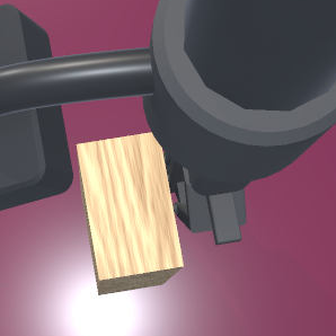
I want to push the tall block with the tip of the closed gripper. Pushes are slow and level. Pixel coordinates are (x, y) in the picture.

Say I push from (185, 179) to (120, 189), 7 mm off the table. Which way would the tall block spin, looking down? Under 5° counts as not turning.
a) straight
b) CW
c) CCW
c
